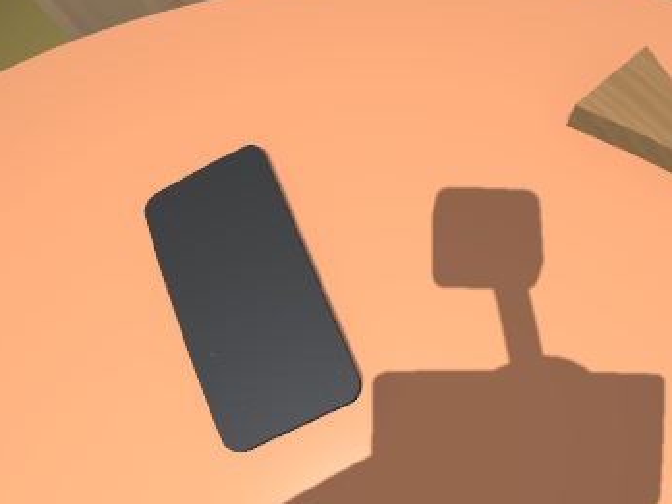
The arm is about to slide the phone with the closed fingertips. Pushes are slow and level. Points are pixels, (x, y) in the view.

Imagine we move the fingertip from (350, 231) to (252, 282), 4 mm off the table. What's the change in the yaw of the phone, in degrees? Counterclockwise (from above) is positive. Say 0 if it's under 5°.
0
